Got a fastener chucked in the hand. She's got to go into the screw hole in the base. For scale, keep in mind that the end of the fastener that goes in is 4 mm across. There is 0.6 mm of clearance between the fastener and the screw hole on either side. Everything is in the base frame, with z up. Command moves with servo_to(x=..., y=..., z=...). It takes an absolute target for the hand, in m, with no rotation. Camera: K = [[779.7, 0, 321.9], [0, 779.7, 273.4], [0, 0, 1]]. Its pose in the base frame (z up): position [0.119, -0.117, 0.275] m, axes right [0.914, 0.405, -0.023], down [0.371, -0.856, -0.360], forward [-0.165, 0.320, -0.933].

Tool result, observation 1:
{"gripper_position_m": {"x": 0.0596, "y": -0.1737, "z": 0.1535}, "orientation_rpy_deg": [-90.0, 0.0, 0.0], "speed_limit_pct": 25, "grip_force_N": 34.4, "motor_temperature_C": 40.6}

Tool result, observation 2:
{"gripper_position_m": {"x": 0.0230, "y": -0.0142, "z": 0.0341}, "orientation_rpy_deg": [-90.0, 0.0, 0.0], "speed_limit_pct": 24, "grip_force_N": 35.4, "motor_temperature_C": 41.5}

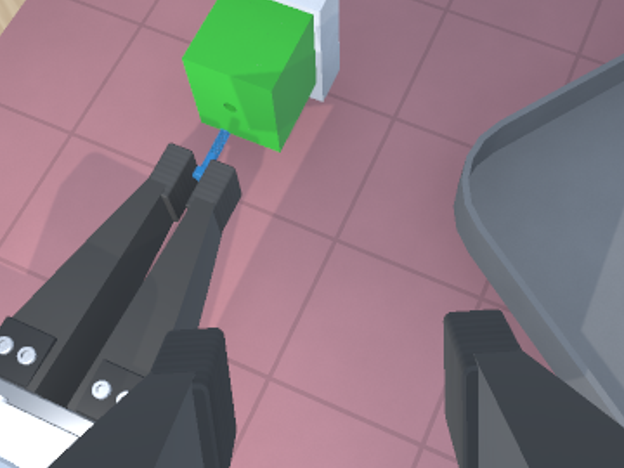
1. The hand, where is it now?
{"x": 0.0230, "y": -0.0142, "z": 0.0341}
